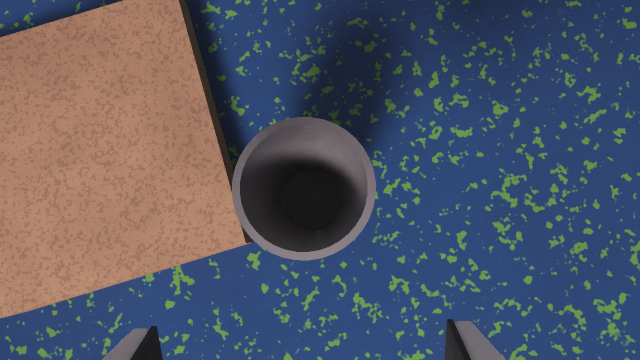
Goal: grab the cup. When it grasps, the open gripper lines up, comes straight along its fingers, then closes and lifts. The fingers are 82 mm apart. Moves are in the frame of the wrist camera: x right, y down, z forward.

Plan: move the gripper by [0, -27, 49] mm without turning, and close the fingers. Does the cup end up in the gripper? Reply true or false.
false
